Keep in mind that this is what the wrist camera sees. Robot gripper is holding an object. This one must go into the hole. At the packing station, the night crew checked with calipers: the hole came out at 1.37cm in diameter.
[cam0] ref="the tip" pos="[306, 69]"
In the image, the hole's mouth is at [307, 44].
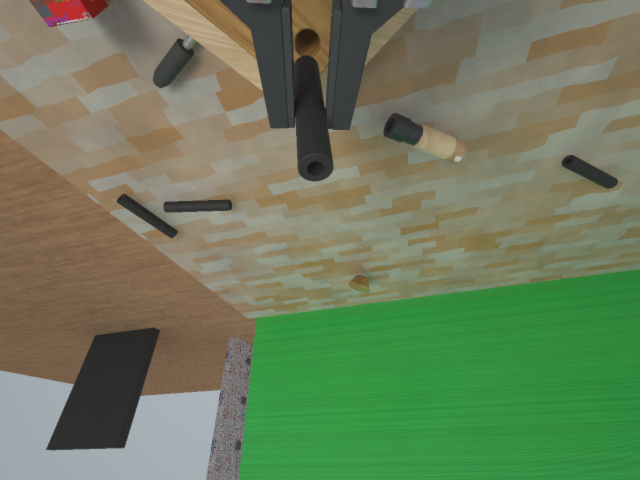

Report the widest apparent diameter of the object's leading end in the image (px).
27 px

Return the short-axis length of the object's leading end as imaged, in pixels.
25 px

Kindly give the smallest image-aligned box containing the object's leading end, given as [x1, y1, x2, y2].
[293, 55, 318, 82]

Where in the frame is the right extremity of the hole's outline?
[320, 45]

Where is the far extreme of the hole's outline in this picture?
[307, 59]

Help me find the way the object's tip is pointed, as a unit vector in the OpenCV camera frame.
[-0.07, -0.81, 0.58]

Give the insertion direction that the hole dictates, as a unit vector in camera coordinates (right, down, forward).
[-0.02, -0.81, 0.59]

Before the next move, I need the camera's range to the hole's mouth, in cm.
18.5 cm

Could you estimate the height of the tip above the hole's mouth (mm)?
28.7 mm

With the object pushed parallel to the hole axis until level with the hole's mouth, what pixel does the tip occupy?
[306, 43]

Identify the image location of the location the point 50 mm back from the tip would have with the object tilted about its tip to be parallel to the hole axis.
[304, 133]

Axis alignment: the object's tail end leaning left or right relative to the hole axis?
Right

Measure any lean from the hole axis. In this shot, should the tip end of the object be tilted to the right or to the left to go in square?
It should be tilted to the right.

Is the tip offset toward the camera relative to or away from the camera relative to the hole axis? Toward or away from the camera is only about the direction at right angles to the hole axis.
Toward

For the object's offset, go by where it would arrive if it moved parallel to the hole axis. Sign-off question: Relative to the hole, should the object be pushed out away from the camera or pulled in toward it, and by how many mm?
Out away from the camera, 0.7 mm
